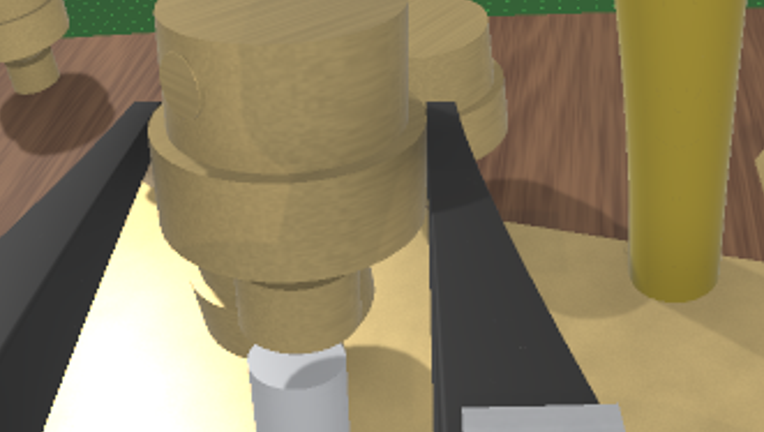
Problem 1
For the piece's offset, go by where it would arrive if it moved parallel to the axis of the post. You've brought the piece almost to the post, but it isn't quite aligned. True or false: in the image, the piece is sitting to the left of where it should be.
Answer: False

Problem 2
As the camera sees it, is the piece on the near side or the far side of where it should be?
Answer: the near side

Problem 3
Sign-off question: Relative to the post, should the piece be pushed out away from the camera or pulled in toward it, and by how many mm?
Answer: Out away from the camera, 1.5 mm

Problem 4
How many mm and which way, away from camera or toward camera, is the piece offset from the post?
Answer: 1.5 mm toward the camera.
